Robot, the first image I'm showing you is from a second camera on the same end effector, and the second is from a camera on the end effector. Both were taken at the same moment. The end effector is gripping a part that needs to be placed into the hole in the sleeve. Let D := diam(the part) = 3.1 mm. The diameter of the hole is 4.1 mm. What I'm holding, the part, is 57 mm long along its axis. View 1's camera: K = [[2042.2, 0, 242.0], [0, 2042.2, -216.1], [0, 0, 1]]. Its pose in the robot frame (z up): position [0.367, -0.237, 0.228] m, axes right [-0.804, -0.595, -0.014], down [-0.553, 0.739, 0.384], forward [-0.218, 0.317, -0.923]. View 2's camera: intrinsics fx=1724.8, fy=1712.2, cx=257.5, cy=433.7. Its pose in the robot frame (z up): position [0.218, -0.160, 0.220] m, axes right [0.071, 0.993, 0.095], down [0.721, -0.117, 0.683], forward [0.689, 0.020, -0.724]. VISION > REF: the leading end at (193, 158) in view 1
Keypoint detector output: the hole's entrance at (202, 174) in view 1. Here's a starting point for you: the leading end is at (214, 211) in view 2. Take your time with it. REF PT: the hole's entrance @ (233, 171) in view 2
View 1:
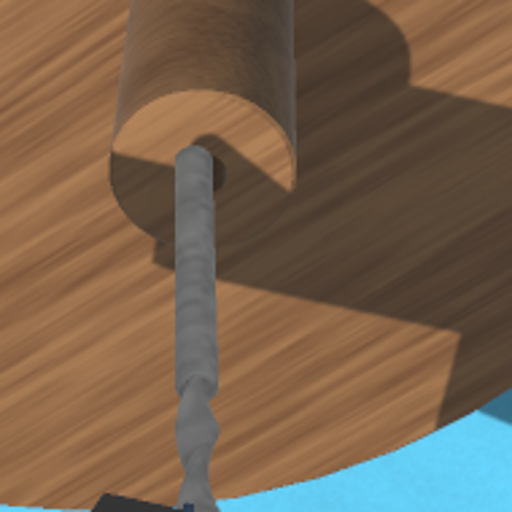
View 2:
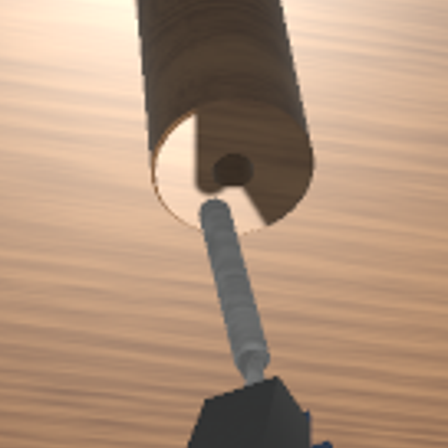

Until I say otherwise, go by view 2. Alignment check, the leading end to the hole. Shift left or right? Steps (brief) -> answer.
Leading end at (214, 211), hole at (233, 171)
Gap along the axis ≈ 2.7 mm
Pushed straight in, it lands at (211, 194)
Its miss has a component of 24.3 px left
Scale that way ≈ 10.31 px/mm
Offset = 24.3 / 10.31 = 2.4 mm
=> right
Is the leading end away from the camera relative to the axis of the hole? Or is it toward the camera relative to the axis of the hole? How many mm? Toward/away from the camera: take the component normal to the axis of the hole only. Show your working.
View 2: leading end at (214, 211), hole at (233, 171)
View 1: leading end at (193, 158), hole at (202, 174)
Let g be the gap along the axis, d the offset away from view 2's camera, and s the offset to the right in view 2
s ≈ -2.4 mm
In view 2 it looks 3.5 mm out along the axis: 0.57 g + 0.82 d + 0.01 s = 3.5
In view 1 it looks -1.2 mm out along the axis: 0.55 g - 0.44 d + 0.71 s = -1.2
Solving: g = 2.8 mm, d = 2.4 mm
=> away, 2.4 mm
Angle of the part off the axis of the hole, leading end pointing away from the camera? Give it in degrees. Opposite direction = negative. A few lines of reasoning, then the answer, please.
If it were straight, the part would be seen about 36° from end-on
It's seen about 31° from end-on
Its rear end leans 36 - 31 = 5° toward the camera, so its leading end points away from the camera
=> +5
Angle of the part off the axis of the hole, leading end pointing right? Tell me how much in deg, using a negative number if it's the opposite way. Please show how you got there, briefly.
Leading end at (214, 211)
20 mm back along its center line: (243, 324)
If it were straight, that would be at (231, 344)
The difference has a component of 14.4 px right
At about 11.42 px/mm, that's 14.4 / 11.42 = 1.3 mm
Its rear end leans asin(1.3 / 20) = 4° that way, so its leading end points left
=> -4
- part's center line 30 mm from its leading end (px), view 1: (197, 435)
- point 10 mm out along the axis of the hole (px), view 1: (198, 244)
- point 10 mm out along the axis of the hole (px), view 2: (242, 232)
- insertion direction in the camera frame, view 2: [-0.09, -0.68, 0.72]
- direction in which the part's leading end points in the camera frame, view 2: [-0.15, -0.60, 0.79]
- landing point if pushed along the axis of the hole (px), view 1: (194, 140)
